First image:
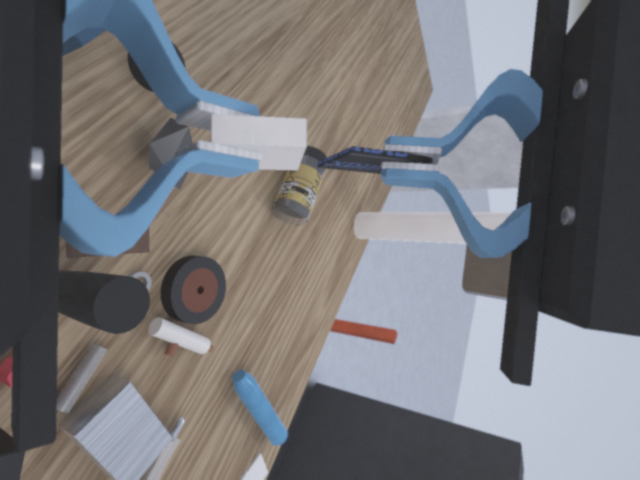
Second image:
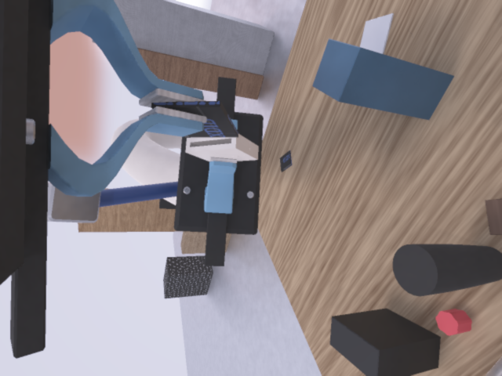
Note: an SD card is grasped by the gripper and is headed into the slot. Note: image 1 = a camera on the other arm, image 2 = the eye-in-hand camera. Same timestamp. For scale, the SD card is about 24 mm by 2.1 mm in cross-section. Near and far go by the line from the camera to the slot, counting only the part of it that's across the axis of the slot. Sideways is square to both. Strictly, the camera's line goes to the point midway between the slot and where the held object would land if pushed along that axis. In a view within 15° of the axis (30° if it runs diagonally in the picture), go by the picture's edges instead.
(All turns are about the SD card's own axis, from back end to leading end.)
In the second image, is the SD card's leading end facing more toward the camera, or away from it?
away

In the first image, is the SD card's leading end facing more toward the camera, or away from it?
toward

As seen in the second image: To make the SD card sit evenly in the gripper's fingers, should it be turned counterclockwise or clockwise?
counterclockwise

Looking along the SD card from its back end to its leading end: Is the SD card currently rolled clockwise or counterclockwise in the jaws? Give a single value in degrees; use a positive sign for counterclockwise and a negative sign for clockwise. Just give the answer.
-2.3
